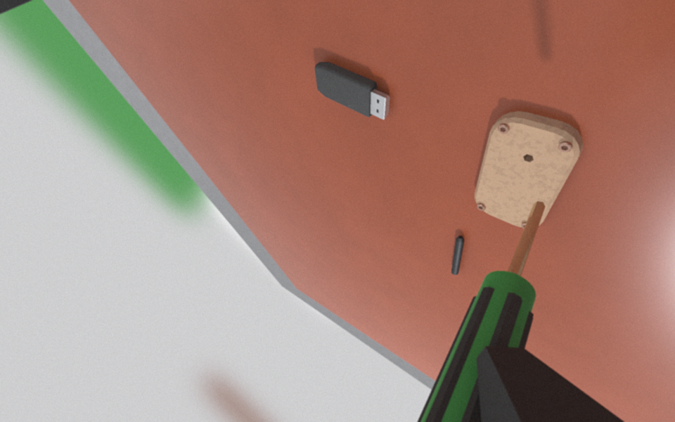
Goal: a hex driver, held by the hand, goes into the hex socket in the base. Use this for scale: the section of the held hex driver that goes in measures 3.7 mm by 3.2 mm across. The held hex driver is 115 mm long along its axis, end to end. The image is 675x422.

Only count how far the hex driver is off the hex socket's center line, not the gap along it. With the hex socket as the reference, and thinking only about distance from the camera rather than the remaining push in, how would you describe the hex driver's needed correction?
Further from the camera
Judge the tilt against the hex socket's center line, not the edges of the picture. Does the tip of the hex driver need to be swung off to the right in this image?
Yes.
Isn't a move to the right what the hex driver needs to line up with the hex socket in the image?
No
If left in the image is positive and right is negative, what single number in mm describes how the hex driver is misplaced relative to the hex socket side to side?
-11.7 mm
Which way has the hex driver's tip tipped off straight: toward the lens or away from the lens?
Away from the lens, by 13°.
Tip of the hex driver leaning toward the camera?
No
